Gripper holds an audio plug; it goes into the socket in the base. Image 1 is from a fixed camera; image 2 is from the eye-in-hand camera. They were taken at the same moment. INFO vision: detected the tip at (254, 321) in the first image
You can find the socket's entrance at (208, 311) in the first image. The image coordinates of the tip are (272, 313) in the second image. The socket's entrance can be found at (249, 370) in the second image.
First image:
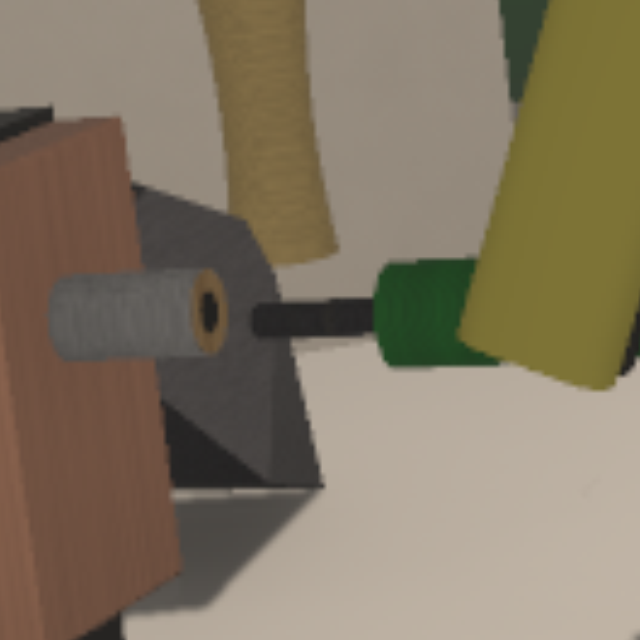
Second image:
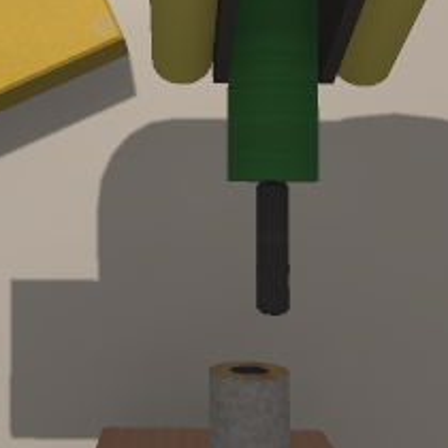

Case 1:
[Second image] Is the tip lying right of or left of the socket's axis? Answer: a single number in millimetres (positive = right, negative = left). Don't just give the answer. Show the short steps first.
Tip at (272, 313), socket at (249, 370)
Gap along the axis ≈ 5.8 mm
Pushed straight in, it lands at (273, 369)
Its miss has a component of 23.9 px right
Scale that way ≈ 9.63 px/mm
Offset = 23.9 / 9.63 = 2.5 mm
Answer: 2.5

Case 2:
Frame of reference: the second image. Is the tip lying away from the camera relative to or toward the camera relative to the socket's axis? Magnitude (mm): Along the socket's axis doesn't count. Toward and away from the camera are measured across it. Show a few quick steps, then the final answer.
The second image: tip at (272, 313), socket at (249, 370)
The first image: tip at (254, 321), socket at (208, 311)
Let g be the gap along the axis, d the offset away from the second image's camera, and s the offset to the right in the second image
s ≈ 2.5 mm
In the second image it looks 5.8 mm out along the axis: 0.97 g + 0.22 d = 5.8
In the first image it looks 1.1 mm across the axis (down is positive): 1.0 d + 0.08 s = 1.1
Solving: g = 5.8 mm, d = 0.9 mm
Answer: Away, 0.9 mm

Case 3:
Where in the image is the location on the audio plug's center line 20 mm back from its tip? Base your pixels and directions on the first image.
(455, 312)

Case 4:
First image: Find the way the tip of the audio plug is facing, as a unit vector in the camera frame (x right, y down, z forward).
[-0.84, 0.03, 0.54]

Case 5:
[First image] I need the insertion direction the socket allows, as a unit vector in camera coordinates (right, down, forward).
[-0.84, 0.03, 0.54]

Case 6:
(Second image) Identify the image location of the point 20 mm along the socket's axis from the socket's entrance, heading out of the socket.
(249, 178)

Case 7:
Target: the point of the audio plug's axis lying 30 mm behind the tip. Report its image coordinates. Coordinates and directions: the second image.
(272, 35)

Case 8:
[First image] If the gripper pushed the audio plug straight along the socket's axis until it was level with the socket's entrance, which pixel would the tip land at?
(198, 324)
